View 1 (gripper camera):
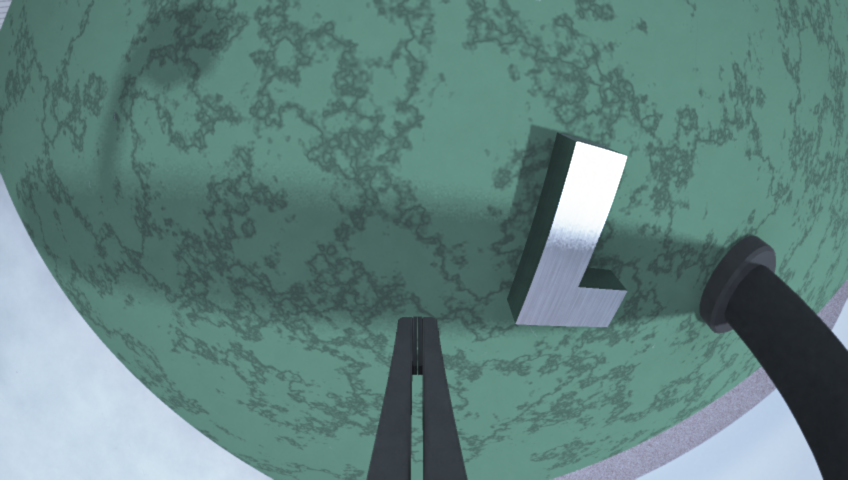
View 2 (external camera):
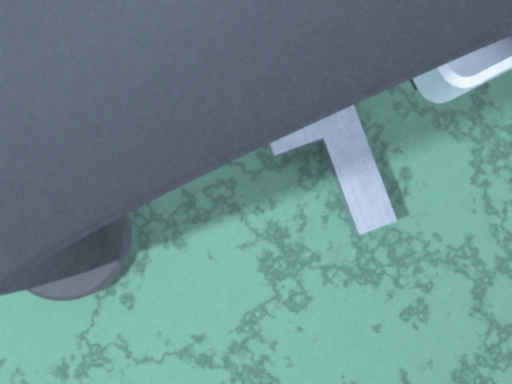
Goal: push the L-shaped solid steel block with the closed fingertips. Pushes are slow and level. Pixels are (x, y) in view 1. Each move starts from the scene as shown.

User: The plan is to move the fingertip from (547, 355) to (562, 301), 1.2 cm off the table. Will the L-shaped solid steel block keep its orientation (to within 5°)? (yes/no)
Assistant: yes

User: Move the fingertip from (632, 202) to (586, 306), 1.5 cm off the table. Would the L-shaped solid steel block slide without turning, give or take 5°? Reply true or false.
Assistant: false

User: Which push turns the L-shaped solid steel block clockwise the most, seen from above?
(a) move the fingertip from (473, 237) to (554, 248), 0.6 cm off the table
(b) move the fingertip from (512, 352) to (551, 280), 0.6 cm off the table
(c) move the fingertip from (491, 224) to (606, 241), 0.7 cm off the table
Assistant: (c)

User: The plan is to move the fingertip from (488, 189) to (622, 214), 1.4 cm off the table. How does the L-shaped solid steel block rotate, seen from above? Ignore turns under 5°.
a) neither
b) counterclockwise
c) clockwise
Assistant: c

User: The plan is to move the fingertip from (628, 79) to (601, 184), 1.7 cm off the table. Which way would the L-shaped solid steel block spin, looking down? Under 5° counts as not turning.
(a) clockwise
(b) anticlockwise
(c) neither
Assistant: c
